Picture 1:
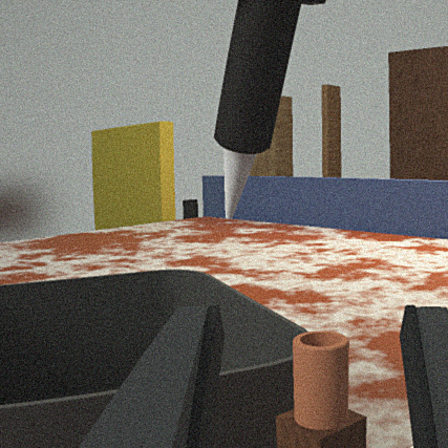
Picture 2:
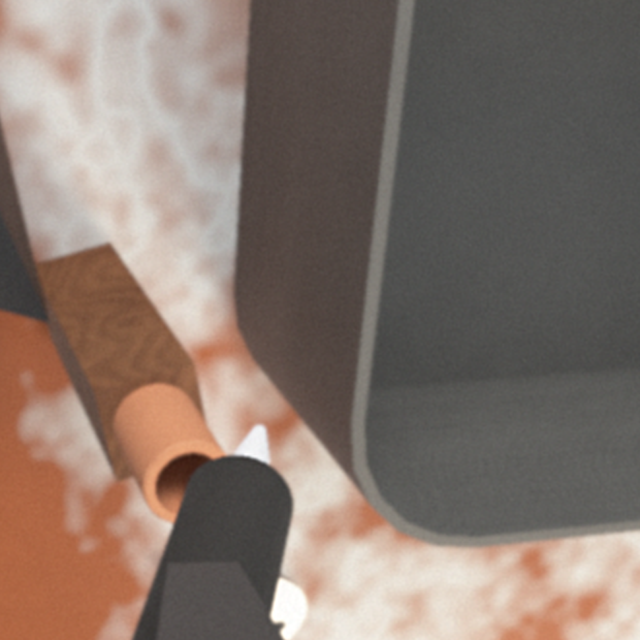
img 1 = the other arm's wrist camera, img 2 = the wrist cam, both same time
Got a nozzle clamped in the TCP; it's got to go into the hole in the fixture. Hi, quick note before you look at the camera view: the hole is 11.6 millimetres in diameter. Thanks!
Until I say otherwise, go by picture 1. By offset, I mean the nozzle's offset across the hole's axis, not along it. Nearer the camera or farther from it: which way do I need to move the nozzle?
Farther from it.
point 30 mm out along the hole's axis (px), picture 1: (320, 230)
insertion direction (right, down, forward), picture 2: [-0.21, -0.50, 0.84]
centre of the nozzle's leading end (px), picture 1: (228, 217)
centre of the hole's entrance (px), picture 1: (320, 339)
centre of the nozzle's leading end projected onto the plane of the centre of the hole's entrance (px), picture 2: (190, 336)
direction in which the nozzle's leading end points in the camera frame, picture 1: [-0.22, 0.86, 0.46]

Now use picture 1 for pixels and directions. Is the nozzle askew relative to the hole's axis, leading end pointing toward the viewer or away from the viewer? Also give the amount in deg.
22 deg away

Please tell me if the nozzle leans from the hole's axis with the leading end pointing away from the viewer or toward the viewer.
away
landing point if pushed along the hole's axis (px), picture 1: (234, 357)
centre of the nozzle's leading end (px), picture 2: (259, 430)
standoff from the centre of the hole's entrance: 35 mm
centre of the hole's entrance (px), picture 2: (189, 484)
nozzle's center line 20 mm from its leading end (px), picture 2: (238, 504)
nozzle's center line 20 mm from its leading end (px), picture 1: (242, 139)

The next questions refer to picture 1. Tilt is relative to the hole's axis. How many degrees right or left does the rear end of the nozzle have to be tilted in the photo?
12° left.

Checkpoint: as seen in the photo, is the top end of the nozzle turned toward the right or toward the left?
right

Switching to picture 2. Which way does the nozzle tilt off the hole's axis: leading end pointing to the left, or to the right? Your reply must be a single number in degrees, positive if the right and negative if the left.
24

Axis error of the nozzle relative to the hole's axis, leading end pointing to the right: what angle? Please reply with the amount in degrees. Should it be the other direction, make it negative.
24
